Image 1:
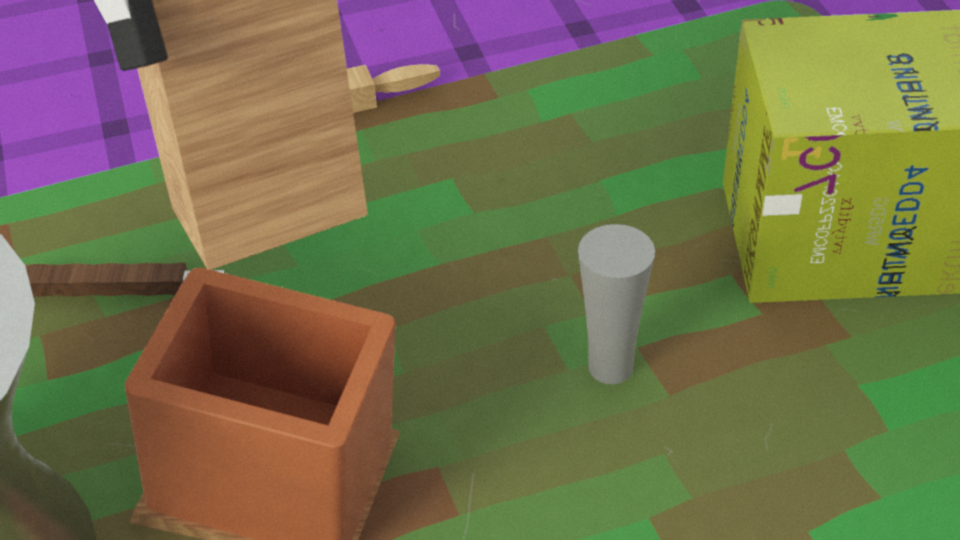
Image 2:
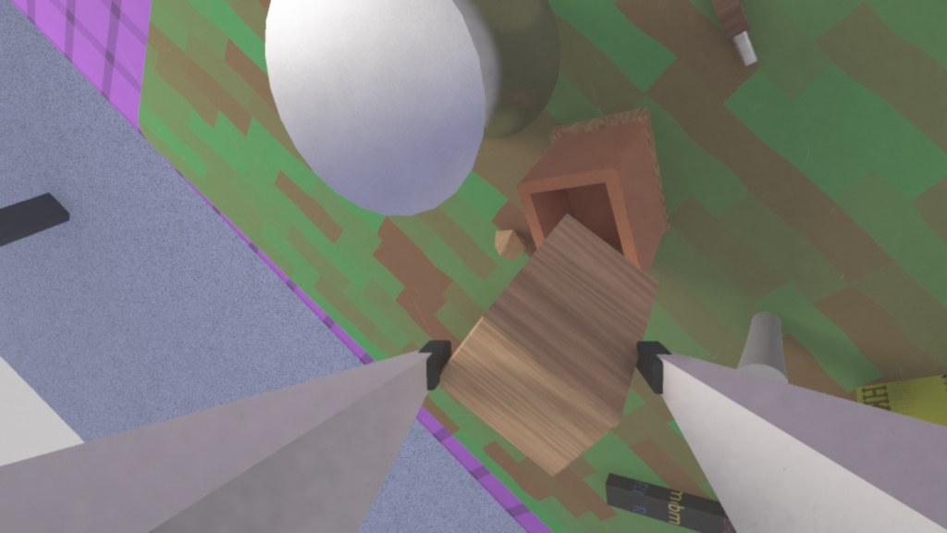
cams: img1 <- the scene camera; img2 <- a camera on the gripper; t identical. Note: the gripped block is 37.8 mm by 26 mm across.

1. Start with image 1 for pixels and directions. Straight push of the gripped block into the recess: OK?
Not yet. Tilt the gripped block's tail end 6° to the right and 8° toward the viewer, pivoting on its tip. Turn it 42° clockwise, as seen from its tail end. Shift the gripped block 3.1 mm to the left and 14.0 mm toward the viewer. Then push it straight in.
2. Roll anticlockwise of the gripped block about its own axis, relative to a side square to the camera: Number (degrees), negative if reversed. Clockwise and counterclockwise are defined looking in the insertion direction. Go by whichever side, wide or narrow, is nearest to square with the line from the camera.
14
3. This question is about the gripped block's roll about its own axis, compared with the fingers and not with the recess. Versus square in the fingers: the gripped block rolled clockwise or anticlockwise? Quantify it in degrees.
35° clockwise
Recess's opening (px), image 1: (263, 351)
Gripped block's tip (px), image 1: (269, 213)
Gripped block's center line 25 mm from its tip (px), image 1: (251, 121)
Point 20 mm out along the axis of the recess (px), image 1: (260, 295)
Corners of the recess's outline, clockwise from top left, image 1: (203, 283), (371, 326), (328, 425), (150, 378)
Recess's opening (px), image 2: (580, 236)
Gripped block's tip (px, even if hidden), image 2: (589, 273)
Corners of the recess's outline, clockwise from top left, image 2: (529, 193), (605, 182), (630, 278), (558, 281)
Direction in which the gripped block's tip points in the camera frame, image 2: [0.41, -0.40, 0.82]
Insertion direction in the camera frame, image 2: [0.43, -0.55, 0.71]
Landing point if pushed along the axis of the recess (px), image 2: (612, 227)
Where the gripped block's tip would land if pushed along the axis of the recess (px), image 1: (274, 306)
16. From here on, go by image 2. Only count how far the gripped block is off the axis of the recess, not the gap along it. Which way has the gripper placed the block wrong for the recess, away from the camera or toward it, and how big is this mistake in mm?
Toward the camera, 10.7 mm.
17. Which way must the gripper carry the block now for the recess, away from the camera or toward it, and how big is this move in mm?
Away from the camera, 10.7 mm.
